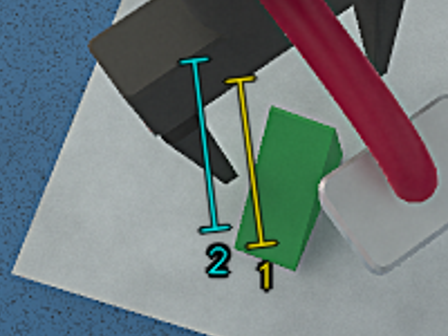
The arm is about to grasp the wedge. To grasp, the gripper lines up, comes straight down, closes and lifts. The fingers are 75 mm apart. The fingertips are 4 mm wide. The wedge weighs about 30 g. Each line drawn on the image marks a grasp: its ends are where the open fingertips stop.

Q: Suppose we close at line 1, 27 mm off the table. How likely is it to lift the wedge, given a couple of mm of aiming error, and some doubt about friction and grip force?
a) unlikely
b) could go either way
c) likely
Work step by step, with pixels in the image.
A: Open fingertips: (239, 79) and (261, 244)
Way in: clear.
Between the pads: nothing. They close 3 mm to the side of it.
Answer: a
